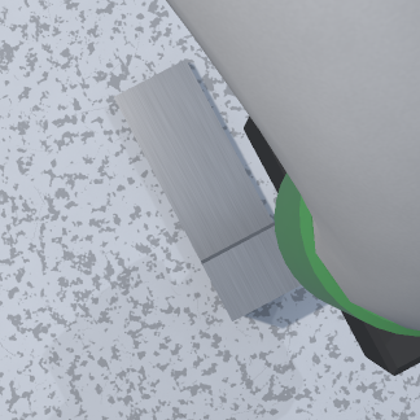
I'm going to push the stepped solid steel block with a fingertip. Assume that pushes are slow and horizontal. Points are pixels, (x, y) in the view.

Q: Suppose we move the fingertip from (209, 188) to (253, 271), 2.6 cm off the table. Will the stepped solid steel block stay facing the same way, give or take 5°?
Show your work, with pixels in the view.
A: In the view, it goes mostly down.
The center of mass is at (231, 230).
The push's line passes through the center of mass.
Pushing down, through the center of mass, slides it with almost no turn.
Answer: Yes
